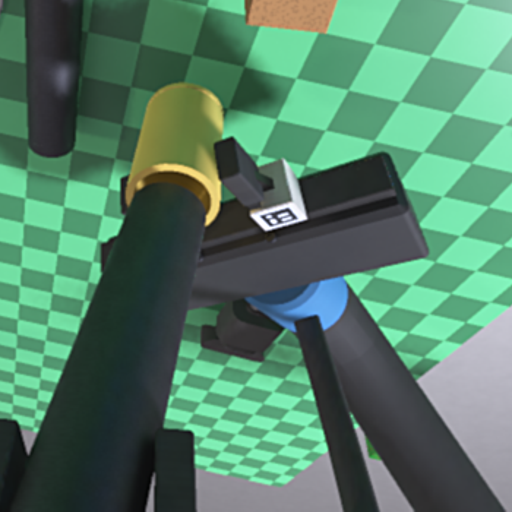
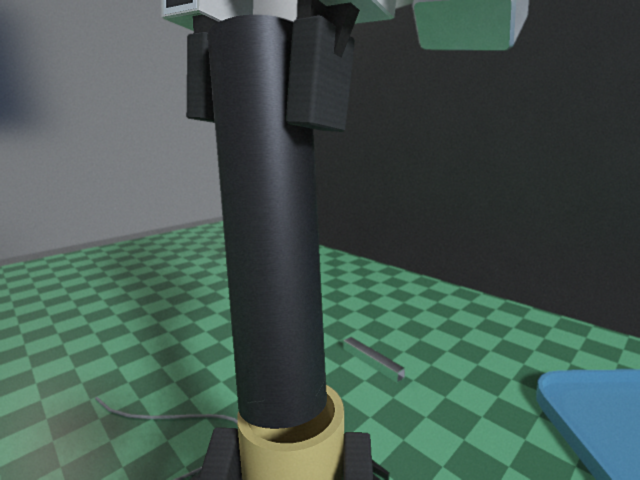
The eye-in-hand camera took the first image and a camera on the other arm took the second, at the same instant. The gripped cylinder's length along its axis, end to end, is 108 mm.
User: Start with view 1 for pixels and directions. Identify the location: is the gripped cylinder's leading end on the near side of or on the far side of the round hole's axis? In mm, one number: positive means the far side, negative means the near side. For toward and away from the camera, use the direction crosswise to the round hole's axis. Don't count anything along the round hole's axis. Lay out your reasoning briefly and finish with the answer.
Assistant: View 1: tip at (167, 213), round hole at (171, 200)
View 2: tip at (283, 400), round hole at (291, 409)
Let g be the gap along the axis, d the offset away from view 1's camera, and s the offset to the right in view 1
s ≈ -0.8 mm
In view 1 it looks 4.8 mm out along the axis: 0.68 g + 0.73 d = 4.8
In view 2 it looks 2.7 mm out along the axis: 0.79 g - 0.44 d - 0.44 s = 2.7
Solving: g = 4.4 mm, d = 2.5 mm
Answer: 2.5
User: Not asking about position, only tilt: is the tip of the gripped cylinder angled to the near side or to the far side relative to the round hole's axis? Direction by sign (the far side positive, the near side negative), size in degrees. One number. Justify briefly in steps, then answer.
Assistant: Tip at (167, 213)
50 mm back along its center line: (133, 325)
If it were straight, that would be at (149, 335)
The difference has a component of 6.7 px to the near side
At about 2.02 px/mm, that's 6.7 / 2.02 = 3.3 mm
Its tail end leans asin(3.3 / 50) = 4° that way, so its tip points to the far side
Answer: 4
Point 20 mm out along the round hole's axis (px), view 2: (288, 353)
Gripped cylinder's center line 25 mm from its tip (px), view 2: (278, 324)
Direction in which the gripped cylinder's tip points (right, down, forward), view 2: [0.05, 0.99, 0.12]
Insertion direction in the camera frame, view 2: [0.02, 0.97, 0.23]
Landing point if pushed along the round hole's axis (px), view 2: (283, 412)
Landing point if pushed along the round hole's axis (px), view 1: (168, 205)
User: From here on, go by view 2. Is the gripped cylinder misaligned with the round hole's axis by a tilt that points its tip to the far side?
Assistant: No
